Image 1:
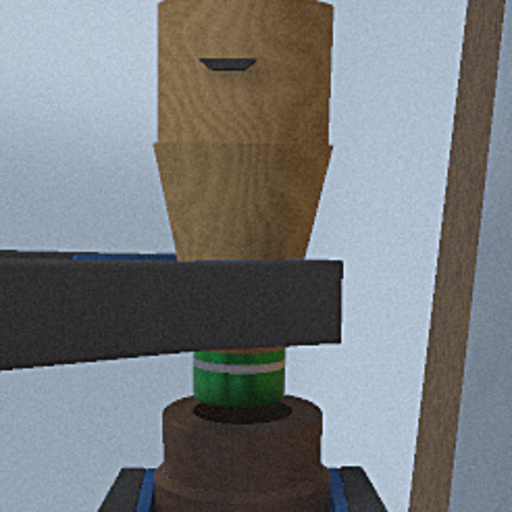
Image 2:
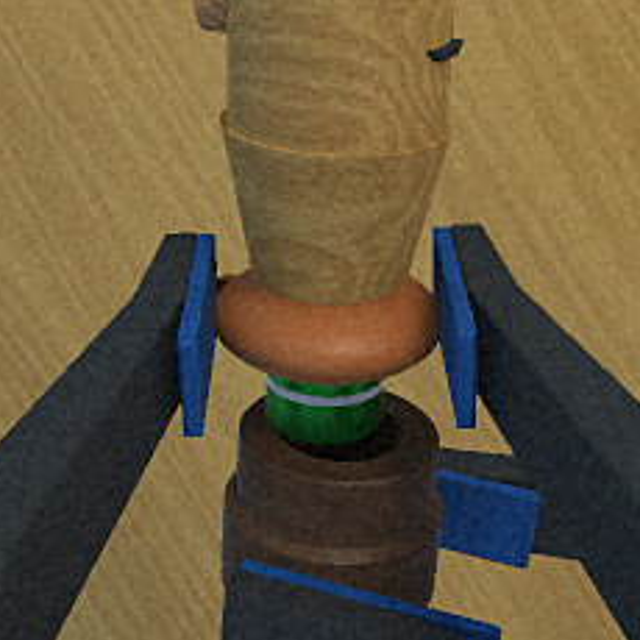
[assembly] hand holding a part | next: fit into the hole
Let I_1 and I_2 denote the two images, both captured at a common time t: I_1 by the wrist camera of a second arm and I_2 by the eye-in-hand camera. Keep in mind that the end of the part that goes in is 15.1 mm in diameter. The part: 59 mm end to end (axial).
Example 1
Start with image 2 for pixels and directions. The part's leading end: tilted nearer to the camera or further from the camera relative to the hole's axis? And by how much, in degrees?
1 degree nearer
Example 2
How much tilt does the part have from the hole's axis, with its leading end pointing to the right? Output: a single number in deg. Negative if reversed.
2
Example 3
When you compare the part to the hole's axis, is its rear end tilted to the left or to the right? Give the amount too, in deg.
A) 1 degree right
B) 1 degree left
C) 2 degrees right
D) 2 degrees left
D
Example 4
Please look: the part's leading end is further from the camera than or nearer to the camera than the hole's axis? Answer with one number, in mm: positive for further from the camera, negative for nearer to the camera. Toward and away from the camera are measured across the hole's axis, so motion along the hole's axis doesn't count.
-0.1
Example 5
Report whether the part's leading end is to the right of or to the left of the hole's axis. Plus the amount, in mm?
2.2 mm left
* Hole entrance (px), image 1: (242, 410)
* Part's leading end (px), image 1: (238, 397)
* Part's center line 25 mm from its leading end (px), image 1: (241, 241)
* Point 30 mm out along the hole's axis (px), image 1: (242, 220)
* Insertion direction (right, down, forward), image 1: [0.00, 0.94, 0.33]
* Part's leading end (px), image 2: (323, 416)
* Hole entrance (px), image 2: (339, 428)
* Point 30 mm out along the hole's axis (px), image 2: (357, 213)
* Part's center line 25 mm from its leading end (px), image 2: (331, 235)
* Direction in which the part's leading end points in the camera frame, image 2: [-0.04, 0.93, 0.37]
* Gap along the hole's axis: 1.6 mm
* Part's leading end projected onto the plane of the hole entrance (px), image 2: (322, 427)
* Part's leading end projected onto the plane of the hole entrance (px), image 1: (238, 406)
